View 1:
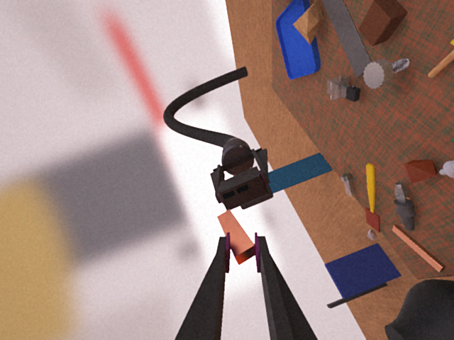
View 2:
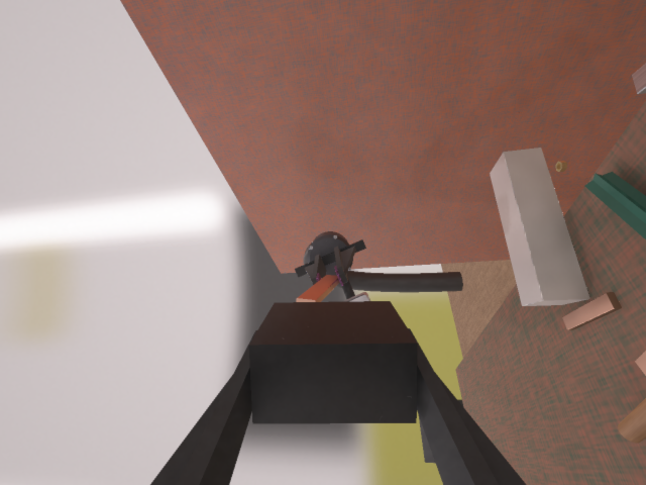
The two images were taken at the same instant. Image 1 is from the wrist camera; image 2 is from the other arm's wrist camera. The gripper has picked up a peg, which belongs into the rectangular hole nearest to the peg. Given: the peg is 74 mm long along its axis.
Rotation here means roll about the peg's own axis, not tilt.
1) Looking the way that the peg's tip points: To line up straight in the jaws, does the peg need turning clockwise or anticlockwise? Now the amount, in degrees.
Clockwise, 25 degrees
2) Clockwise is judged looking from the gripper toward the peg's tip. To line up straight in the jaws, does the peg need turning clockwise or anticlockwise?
Clockwise
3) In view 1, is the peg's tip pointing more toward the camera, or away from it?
Away
